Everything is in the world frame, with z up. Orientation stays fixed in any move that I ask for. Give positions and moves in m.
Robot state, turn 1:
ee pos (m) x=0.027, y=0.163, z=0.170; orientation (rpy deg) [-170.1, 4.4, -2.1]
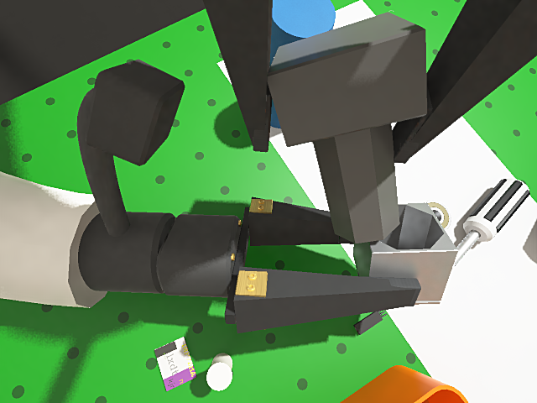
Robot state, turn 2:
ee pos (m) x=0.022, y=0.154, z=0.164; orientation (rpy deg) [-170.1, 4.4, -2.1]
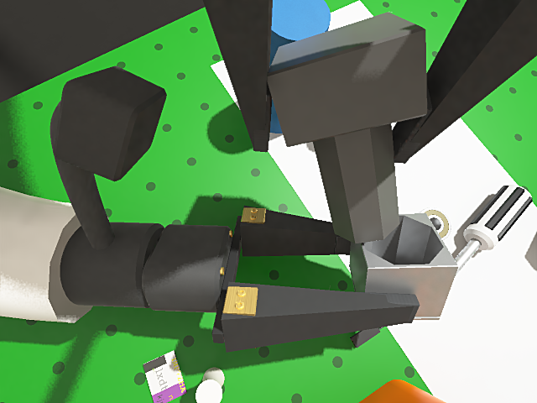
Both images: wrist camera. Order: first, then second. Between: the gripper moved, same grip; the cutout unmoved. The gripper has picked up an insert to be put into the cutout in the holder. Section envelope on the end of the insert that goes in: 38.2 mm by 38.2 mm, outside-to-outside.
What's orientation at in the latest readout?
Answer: [-170.1, 4.4, -2.1]
